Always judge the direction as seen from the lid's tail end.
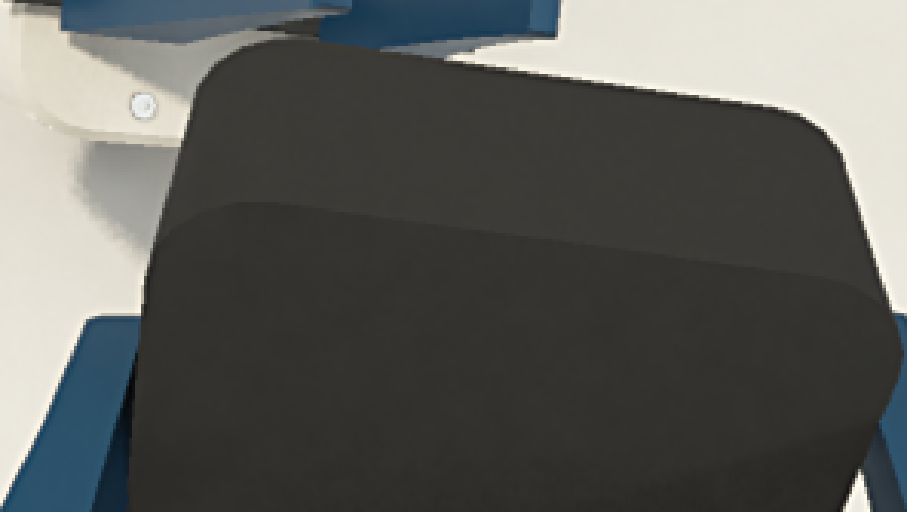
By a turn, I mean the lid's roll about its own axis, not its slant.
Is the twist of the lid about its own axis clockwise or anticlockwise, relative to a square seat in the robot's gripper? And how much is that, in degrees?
10° clockwise

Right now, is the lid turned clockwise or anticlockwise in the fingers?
Clockwise
